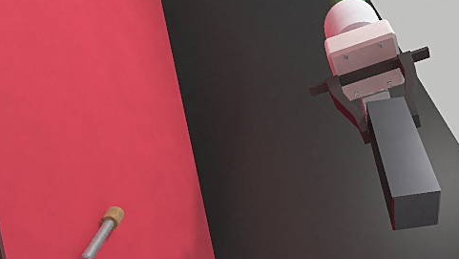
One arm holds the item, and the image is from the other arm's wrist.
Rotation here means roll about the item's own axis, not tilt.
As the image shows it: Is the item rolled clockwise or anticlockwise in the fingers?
Clockwise

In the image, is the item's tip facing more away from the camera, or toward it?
Toward

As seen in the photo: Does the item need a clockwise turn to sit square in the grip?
No

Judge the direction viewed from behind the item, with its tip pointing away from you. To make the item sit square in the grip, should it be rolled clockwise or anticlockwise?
Clockwise

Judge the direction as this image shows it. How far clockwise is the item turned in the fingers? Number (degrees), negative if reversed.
10.8
